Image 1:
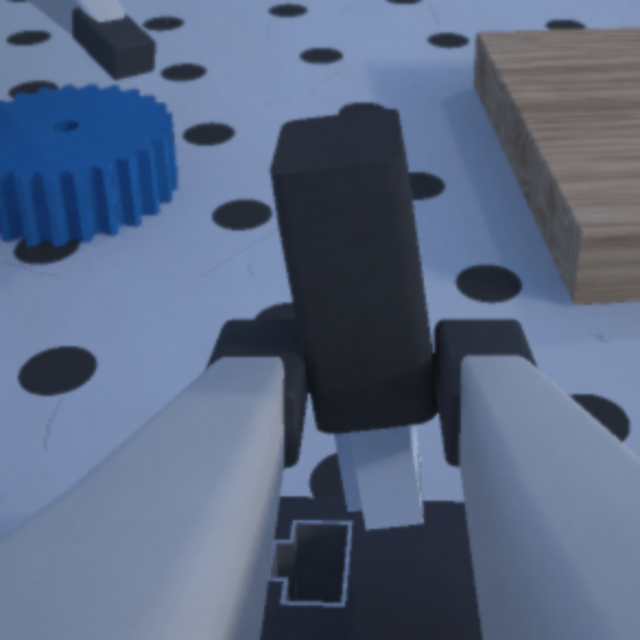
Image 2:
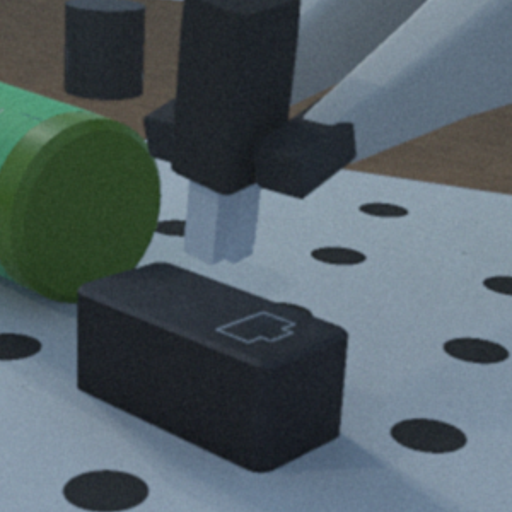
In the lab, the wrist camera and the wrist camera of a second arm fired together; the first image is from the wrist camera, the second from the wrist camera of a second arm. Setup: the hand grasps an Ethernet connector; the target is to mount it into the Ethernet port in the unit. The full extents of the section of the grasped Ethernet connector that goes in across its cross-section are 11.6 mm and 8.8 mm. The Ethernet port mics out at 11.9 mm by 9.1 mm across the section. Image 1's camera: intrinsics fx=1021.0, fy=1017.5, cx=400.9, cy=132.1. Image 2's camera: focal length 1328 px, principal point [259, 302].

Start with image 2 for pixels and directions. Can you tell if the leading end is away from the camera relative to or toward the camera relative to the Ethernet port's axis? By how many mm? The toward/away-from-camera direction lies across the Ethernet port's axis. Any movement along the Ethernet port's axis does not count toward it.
6.1 mm away

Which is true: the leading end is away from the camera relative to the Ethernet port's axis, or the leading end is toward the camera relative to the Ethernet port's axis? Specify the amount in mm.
6.1 mm away

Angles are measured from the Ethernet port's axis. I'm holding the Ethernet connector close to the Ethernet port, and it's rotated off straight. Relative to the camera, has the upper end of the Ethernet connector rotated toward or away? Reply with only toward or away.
toward

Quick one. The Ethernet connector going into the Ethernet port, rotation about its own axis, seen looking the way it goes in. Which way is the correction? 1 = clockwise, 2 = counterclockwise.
1

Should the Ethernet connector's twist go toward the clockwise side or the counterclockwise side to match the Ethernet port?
clockwise

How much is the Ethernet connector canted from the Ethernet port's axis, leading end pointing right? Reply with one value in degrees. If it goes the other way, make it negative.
-2

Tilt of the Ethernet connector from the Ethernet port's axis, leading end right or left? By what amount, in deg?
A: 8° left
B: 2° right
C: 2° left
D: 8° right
C
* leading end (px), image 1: [394, 493]
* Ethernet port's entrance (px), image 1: [317, 561]
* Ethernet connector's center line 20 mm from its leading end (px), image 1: [371, 351]
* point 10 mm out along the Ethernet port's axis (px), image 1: [316, 503]
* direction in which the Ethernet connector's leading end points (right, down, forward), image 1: [0.13, 0.93, 0.35]
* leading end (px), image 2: [219, 248]
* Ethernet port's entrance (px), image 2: [256, 327]
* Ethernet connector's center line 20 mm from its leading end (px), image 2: [229, 144]
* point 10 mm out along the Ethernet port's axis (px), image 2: [259, 273]
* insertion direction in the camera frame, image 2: [-0.06, 0.93, 0.36]
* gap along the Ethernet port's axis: 12.0 mm
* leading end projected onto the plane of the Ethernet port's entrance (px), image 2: [216, 311]
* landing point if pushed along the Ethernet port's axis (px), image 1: [393, 563]
